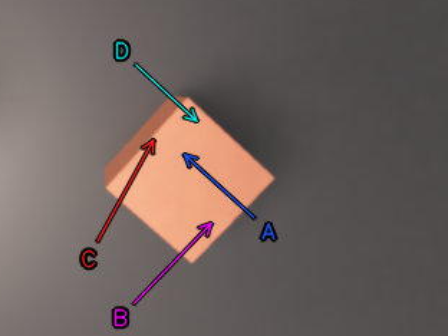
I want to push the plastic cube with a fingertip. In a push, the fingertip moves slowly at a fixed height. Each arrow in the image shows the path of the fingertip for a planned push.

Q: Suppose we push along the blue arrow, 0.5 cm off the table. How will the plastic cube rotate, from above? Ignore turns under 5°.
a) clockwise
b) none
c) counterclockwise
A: c
